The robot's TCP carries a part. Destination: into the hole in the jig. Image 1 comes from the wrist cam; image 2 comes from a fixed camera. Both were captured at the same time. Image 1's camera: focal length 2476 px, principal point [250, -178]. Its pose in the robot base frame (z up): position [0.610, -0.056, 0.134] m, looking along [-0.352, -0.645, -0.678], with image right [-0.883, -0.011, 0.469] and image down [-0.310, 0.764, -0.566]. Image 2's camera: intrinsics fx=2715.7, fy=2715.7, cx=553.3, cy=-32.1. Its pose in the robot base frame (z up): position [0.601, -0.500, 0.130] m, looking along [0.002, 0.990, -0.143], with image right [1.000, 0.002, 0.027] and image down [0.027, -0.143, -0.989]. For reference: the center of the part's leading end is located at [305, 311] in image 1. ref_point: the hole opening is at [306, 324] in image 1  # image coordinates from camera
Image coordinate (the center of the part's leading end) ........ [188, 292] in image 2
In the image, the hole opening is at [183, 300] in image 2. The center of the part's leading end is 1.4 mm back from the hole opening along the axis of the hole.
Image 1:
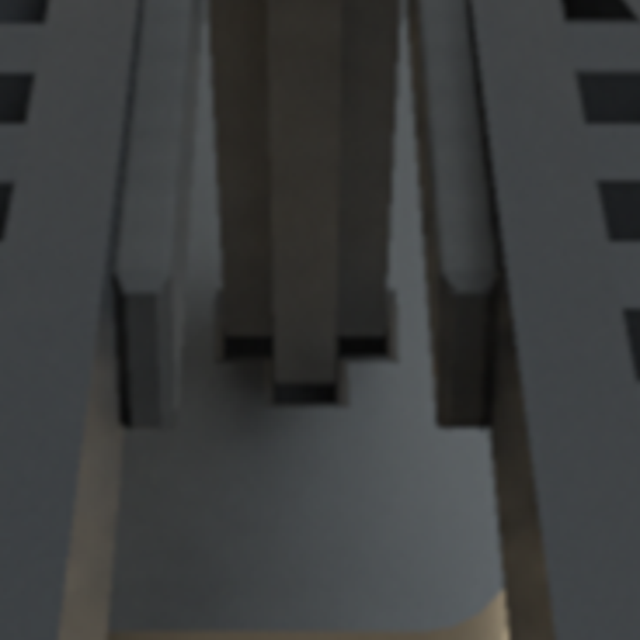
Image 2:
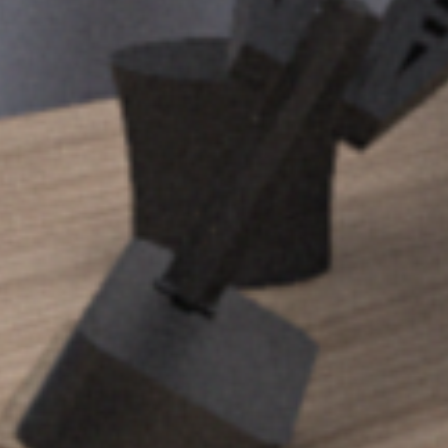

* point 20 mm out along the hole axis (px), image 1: [305, 128]
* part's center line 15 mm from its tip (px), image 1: [304, 166]
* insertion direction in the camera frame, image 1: [0.02, 0.65, 0.76]
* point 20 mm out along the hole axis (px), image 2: [252, 182]
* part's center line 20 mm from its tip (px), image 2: [257, 174]
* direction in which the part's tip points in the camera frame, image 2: [-0.51, 0.85, 0.12]
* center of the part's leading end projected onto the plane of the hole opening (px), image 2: [183, 300]
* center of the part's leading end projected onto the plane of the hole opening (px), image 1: [305, 323]

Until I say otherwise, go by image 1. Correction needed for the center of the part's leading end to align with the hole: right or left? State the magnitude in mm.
right, 0.1 mm
